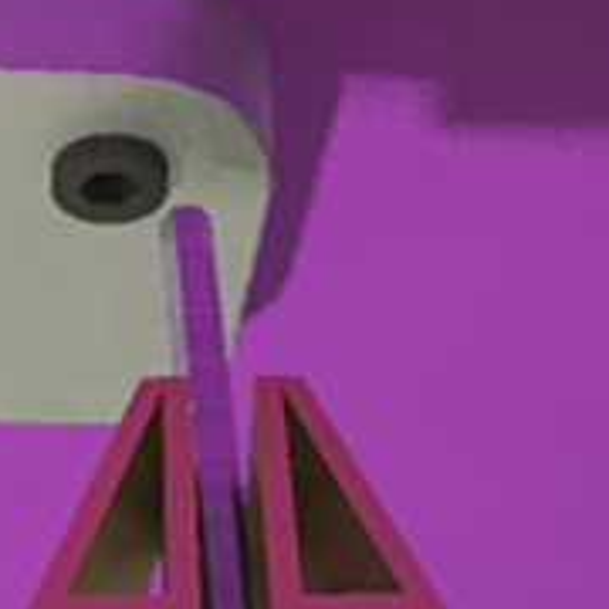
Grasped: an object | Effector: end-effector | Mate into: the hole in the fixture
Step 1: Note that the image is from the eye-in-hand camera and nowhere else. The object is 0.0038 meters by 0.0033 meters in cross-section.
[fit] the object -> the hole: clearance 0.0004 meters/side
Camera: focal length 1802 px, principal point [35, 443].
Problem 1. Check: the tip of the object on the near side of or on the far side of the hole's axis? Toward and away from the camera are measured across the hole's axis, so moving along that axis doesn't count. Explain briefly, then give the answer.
Leading end at [184, 217], hole at [109, 191]
Gap along the axis ≈ 4.0 mm
Pushed straight in, it lands at [183, 171]
Its miss has a component of 18.4 px to the near side
Scale that way ≈ 8.34 px/mm
Offset = 18.4 / 8.34 = 2.2 mm
Answer: near side

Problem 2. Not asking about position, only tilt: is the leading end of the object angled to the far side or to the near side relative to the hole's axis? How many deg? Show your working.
Leading end at [184, 217]
20 mm back along its center line: [211, 467]
If it were straight, that would be at [189, 467]
The difference has a component of 0.6 px to the far side
At about 7.11 px/mm, that's 0.6 / 7.11 = 0.1 mm
Its rear end leans asin(0.1 / 20) = 0° that way
Answer: 0 degrees
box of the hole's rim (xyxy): [80, 174, 139, 207]
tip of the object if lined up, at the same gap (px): [109, 236]
